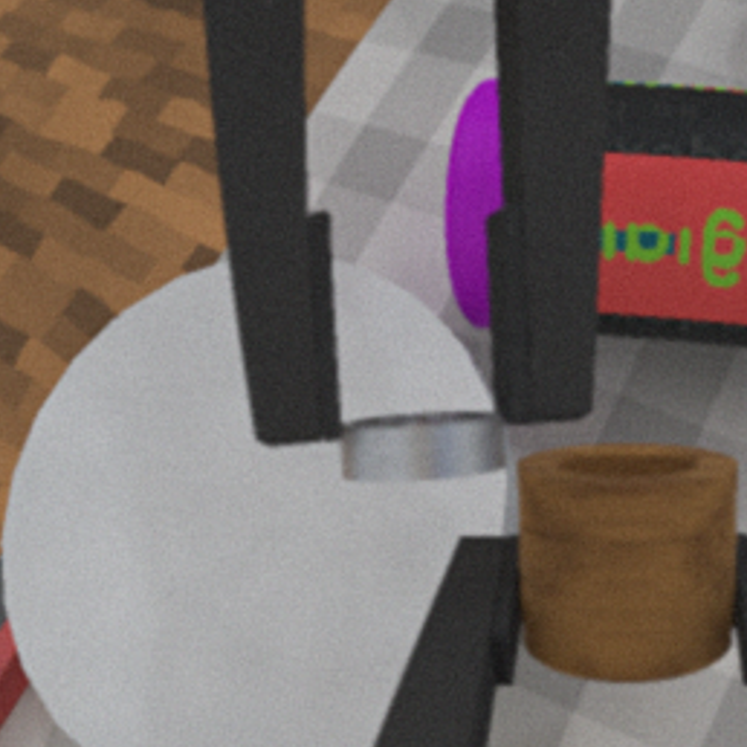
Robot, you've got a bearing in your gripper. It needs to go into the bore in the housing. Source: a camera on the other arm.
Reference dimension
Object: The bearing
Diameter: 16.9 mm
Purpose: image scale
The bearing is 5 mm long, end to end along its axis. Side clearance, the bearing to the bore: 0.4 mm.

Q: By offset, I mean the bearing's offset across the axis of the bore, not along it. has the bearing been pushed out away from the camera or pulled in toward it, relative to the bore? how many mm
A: pulled in toward the camera, 19.2 mm

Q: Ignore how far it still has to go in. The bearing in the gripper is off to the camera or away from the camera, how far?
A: To the camera, 19.2 mm.

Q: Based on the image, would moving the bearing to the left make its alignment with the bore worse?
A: Yes

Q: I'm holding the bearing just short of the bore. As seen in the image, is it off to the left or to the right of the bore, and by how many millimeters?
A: To the left, 22.9 mm

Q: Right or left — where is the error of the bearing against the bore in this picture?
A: Left

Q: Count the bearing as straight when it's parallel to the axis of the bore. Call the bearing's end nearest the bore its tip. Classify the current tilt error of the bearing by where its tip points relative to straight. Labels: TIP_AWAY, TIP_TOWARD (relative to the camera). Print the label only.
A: TIP_TOWARD

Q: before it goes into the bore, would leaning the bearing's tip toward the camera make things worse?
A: yes

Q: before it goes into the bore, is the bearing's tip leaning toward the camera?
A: yes
